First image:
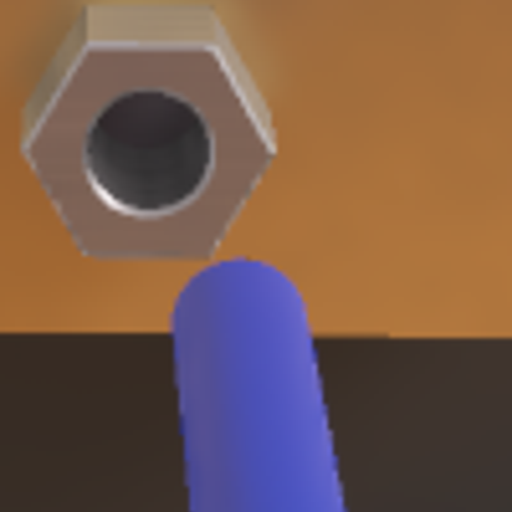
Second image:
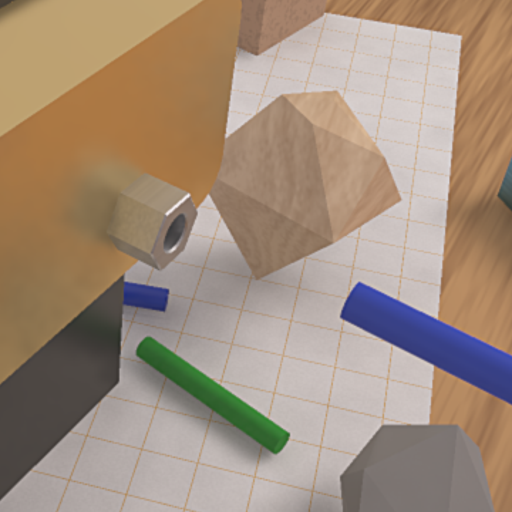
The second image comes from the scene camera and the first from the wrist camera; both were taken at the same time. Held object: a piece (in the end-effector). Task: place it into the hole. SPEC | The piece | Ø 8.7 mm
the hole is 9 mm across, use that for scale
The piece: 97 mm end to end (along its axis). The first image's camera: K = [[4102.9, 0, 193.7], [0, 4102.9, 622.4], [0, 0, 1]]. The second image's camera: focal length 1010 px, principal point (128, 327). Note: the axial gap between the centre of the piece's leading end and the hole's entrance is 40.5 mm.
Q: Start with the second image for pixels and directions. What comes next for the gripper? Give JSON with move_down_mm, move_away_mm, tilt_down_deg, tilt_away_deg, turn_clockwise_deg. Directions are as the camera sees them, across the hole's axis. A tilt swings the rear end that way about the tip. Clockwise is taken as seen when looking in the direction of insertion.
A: {"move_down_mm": 3.2, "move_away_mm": -4.1, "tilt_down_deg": -1, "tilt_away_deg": -2, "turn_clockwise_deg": 0}
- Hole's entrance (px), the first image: (149, 152)
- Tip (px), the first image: (239, 323)
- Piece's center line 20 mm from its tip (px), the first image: (255, 434)
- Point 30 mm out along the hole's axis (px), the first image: (155, 269)
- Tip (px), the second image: (350, 300)
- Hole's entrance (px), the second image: (175, 233)
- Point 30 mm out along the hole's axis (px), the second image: (294, 290)
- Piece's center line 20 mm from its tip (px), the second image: (439, 344)
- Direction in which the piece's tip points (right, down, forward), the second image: [-0.82, -0.45, 0.36]
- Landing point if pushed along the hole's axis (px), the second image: (188, 223)
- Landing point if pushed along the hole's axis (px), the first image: (219, 159)
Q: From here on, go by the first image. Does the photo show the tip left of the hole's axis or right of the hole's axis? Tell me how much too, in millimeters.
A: 5 mm right
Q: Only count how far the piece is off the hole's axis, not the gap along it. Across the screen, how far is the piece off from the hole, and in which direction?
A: 5 mm to the right
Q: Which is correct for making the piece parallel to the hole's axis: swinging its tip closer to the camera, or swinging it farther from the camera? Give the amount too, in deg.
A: 2° farther
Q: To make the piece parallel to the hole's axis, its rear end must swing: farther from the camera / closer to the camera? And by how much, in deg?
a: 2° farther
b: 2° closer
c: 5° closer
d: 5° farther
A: b
